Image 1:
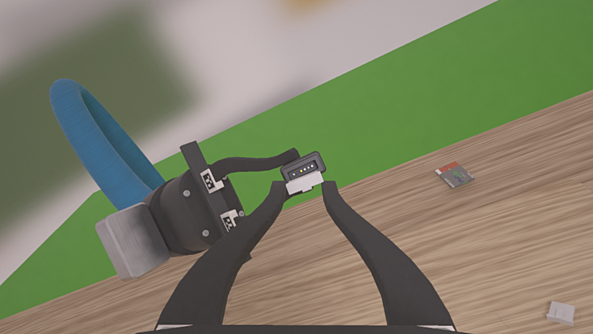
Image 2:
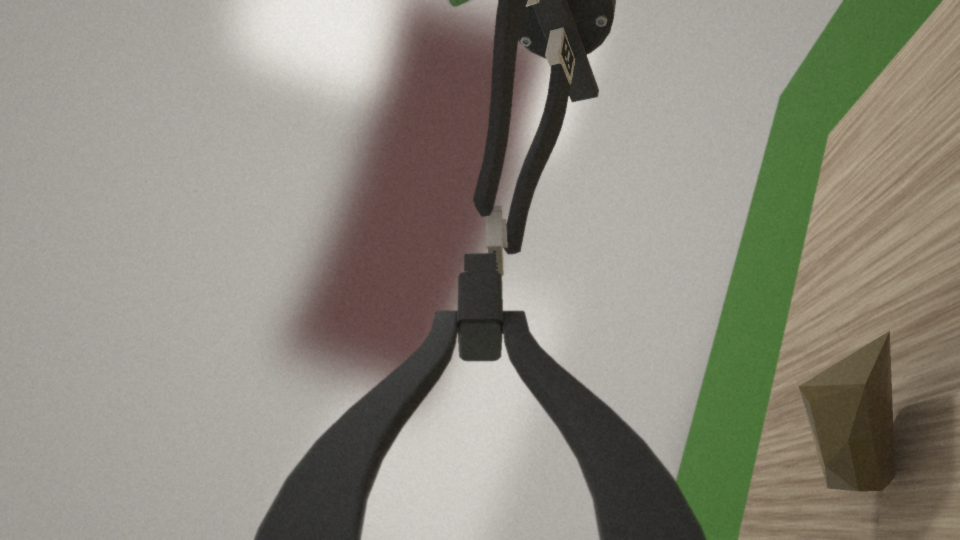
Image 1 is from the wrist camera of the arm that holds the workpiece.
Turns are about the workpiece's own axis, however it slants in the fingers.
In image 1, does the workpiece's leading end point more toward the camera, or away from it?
Away
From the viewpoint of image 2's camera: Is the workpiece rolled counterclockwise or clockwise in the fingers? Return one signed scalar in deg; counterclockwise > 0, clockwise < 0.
-21
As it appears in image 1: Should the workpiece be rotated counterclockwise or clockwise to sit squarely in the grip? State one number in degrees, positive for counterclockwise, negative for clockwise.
-21
